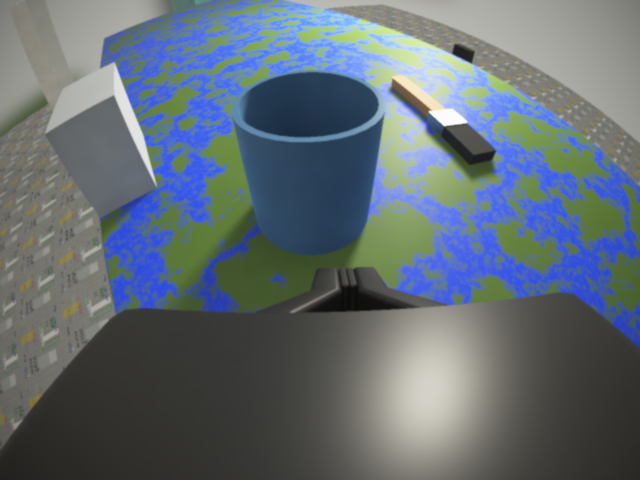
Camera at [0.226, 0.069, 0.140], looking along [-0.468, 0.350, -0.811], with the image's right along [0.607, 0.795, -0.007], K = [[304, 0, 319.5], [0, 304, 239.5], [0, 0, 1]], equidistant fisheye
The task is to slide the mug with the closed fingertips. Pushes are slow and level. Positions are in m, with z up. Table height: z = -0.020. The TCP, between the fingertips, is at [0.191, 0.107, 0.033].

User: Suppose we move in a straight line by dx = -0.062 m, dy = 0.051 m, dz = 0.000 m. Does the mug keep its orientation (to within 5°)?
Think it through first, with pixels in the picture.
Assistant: The push goes from [345, 294] to [342, 160].
In the picture, it goes mostly up.
The center of mass is at [315, 163]. Projected to the push's height, it's at [314, 141].
The push's line passes right of the center of mass.
Pushing up, right of the center of mass, turns it counterclockwise.
Answer: No.

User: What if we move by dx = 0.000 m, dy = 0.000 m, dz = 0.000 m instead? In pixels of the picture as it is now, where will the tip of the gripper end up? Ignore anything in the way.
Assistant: [345, 295]

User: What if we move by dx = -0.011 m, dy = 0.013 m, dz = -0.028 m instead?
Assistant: [346, 288]

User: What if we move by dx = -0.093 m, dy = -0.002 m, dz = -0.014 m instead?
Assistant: [236, 189]

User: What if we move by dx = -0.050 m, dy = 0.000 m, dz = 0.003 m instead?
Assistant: [274, 212]
